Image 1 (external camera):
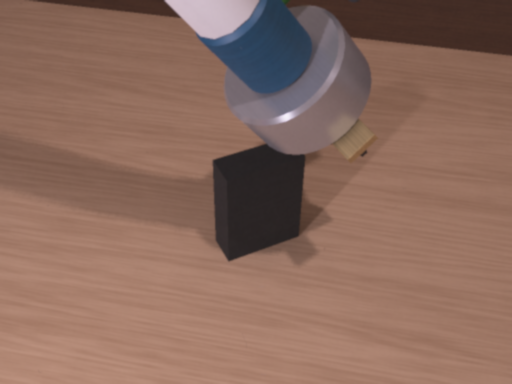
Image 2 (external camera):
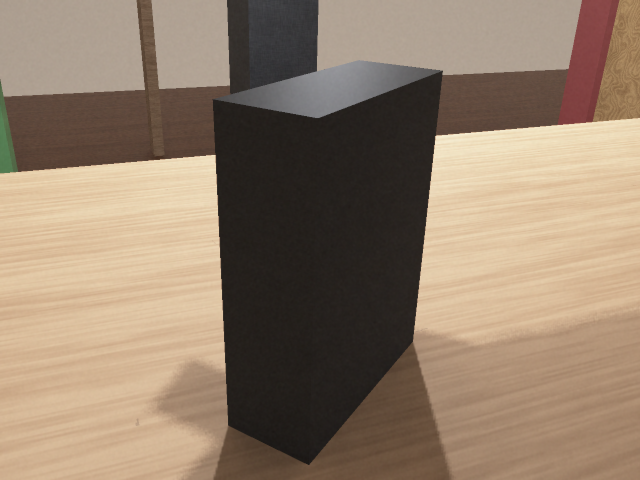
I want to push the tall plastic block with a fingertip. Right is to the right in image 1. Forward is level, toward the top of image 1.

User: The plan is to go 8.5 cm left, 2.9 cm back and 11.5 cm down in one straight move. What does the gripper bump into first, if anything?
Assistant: Nothing
